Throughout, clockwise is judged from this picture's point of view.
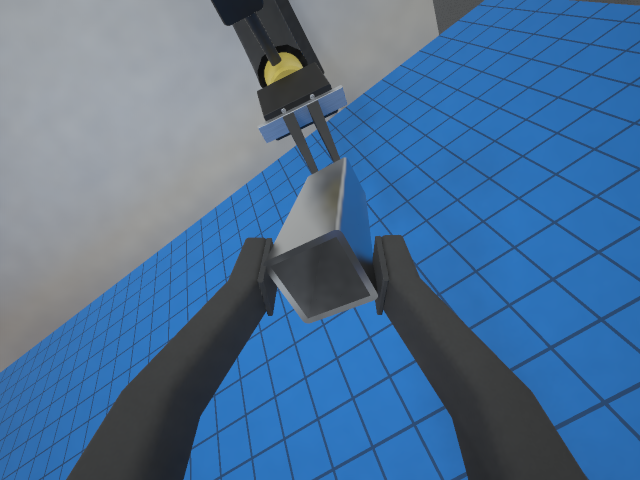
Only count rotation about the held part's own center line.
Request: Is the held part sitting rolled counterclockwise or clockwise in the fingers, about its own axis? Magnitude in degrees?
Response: Counterclockwise, 27°
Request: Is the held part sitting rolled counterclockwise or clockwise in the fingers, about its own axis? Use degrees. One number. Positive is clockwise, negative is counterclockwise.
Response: -27
